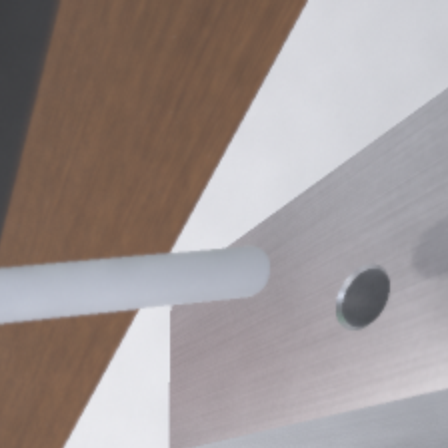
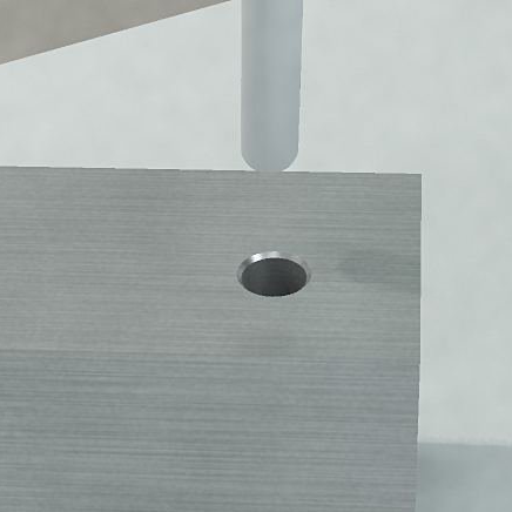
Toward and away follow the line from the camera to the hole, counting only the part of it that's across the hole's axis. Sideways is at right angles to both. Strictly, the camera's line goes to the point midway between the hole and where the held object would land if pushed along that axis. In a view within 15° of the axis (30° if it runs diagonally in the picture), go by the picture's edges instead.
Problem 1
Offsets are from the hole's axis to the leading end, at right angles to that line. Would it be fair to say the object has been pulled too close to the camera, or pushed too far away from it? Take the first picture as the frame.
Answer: pushed
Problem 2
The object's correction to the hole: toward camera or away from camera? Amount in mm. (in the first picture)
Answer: Toward camera, 1.8 mm.
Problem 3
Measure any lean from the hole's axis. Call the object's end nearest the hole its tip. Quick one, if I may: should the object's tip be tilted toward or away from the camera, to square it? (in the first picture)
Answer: Toward
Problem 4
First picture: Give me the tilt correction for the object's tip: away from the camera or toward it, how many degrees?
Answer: Toward the camera, 7°
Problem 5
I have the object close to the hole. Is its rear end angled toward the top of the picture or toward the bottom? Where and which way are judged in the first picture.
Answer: Bottom
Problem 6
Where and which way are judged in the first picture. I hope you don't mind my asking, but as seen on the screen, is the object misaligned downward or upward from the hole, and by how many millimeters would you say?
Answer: Upward, 2.3 mm
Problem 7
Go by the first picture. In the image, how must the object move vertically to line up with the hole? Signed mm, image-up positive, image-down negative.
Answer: -2.3 mm
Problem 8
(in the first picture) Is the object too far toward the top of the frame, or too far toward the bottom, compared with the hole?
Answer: Too far toward the top
